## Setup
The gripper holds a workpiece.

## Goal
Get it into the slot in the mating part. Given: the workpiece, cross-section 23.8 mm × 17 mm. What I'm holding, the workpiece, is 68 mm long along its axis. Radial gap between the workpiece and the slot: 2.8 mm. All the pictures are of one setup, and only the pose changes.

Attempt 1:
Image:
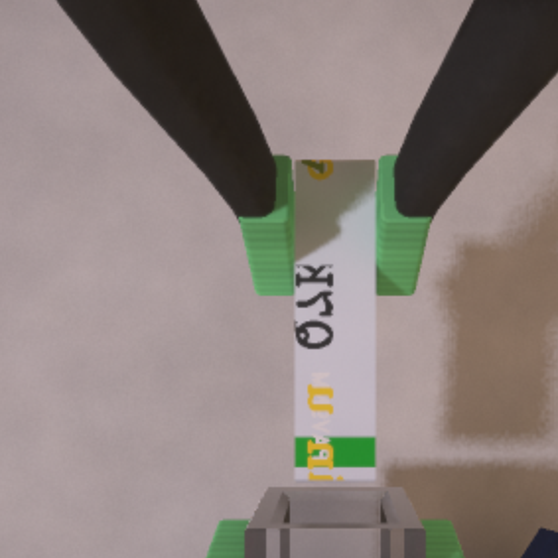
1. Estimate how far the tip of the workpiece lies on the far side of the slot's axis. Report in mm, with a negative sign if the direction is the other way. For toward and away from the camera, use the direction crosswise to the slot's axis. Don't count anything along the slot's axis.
0

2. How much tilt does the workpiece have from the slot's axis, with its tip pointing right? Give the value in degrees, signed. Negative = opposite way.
0.0

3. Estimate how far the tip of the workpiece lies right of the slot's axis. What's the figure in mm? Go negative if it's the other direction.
0

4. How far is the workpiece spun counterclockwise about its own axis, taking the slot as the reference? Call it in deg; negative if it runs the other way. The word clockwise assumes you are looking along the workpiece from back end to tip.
0.0

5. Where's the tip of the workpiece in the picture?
(335, 472)

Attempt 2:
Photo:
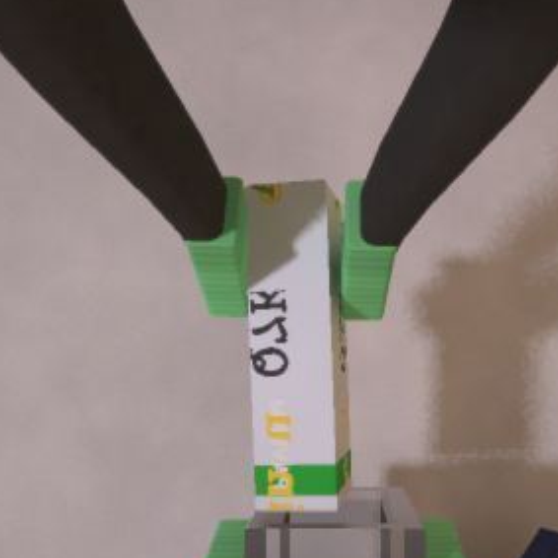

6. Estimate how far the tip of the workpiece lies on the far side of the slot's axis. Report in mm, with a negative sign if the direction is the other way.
-3

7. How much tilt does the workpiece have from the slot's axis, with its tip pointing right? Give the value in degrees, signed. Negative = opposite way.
2.0

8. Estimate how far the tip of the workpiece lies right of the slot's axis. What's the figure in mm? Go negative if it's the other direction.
-6

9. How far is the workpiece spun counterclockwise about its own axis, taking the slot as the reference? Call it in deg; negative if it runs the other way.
-8.5

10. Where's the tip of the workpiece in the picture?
(307, 499)

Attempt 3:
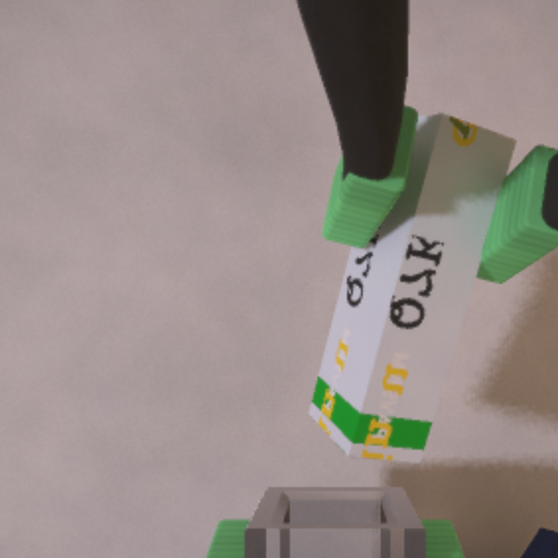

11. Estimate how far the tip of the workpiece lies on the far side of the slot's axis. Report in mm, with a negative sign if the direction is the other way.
-4

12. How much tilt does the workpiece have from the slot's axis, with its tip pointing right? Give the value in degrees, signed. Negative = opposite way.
-14.5

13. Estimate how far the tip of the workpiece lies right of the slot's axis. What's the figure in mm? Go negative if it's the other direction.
6

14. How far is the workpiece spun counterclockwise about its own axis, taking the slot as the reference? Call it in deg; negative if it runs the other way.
24.2

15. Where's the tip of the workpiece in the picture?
(361, 438)

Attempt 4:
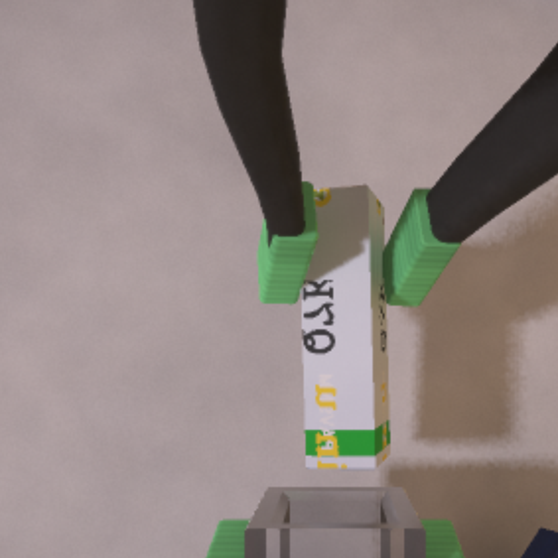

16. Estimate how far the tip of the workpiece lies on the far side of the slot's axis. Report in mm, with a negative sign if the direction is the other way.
20

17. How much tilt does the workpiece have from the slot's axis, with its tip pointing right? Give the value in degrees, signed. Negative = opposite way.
1.6

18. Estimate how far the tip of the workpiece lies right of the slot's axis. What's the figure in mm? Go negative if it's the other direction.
4

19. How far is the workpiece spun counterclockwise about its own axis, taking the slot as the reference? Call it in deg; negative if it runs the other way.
-13.3

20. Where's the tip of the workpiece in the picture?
(350, 462)

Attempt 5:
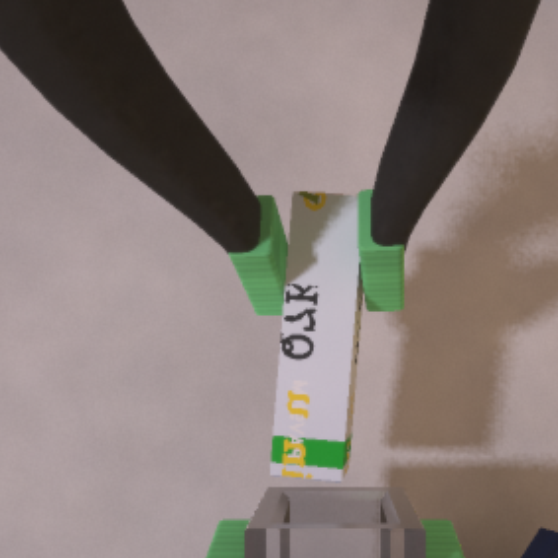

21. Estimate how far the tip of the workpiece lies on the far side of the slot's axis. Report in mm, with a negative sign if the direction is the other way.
16

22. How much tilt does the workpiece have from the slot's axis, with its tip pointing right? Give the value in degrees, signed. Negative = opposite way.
-4.7

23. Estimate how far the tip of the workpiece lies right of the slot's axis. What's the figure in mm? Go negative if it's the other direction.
-6

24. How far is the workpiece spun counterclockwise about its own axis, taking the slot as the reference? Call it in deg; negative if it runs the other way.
-5.5

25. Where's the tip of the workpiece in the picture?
(311, 472)

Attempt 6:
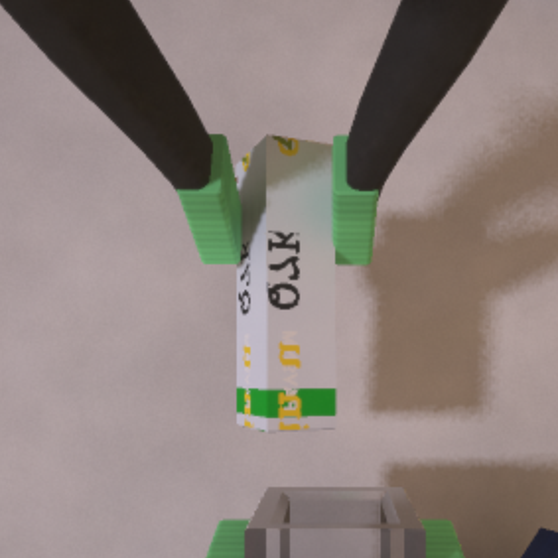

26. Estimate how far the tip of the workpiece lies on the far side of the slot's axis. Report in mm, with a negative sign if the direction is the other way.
13

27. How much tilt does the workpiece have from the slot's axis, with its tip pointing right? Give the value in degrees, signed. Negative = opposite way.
0.3

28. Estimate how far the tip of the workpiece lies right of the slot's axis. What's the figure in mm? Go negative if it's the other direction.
-12

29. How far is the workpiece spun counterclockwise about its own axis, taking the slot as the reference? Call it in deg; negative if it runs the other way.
24.9

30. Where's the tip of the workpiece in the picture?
(284, 427)
